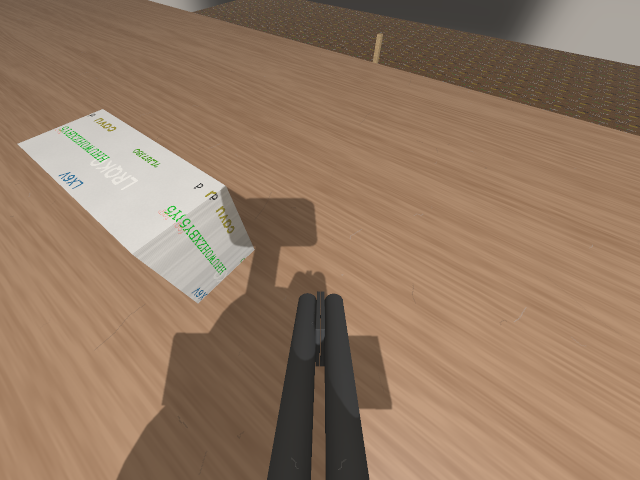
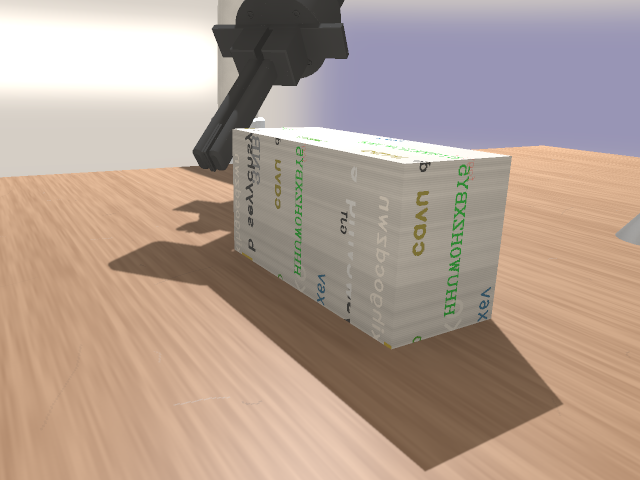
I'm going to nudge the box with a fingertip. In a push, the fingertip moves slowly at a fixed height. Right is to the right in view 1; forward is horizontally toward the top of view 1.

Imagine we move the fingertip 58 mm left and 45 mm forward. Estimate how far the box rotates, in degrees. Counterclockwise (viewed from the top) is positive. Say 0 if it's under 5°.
0
